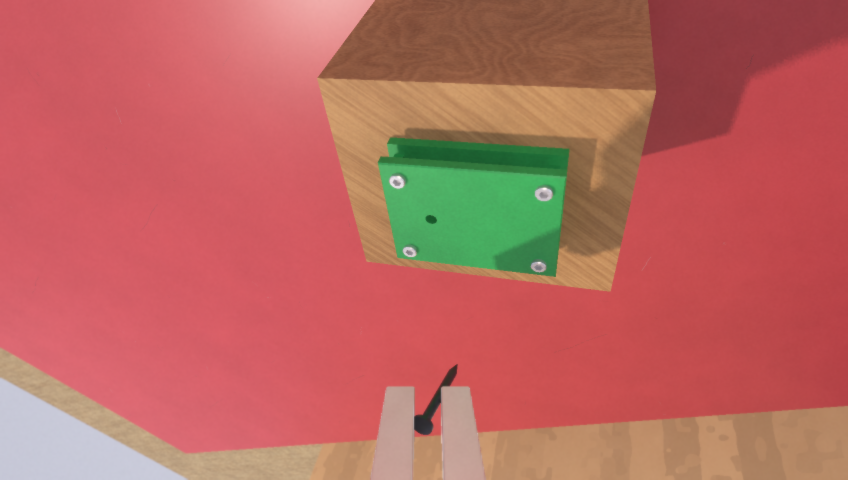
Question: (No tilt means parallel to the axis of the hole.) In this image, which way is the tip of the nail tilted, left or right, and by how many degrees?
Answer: Right, 13 degrees
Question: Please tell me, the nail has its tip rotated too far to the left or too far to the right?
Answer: Too far to the right.
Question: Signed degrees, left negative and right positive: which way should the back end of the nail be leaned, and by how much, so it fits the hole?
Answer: +13°
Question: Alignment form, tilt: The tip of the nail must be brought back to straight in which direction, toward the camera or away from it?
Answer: The tip must be brought back 18° toward the camera.
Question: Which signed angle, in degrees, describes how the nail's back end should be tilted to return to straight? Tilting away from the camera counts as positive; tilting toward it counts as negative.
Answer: +18°
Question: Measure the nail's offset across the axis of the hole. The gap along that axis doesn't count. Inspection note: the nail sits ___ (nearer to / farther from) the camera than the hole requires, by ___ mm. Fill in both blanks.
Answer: Farther from, 33.0 mm
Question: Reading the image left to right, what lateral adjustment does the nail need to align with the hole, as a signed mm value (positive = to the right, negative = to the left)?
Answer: -20.0 mm
